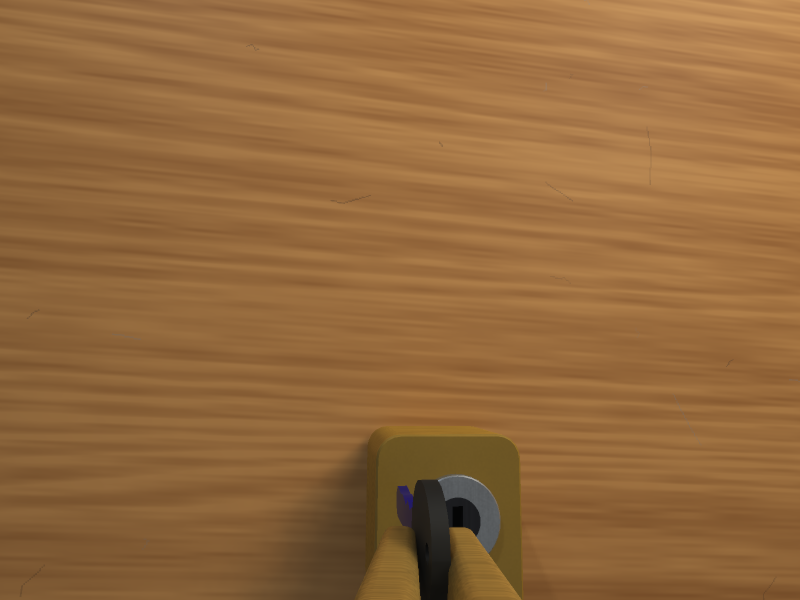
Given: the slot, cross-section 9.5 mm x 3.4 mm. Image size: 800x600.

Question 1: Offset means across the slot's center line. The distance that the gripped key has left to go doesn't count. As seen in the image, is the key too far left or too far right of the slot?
Too far left
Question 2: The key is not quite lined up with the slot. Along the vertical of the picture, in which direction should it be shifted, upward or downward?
Downward
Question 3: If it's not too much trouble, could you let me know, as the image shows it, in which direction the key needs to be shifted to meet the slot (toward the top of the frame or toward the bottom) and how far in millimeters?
Toward the bottom of the frame, 9 mm
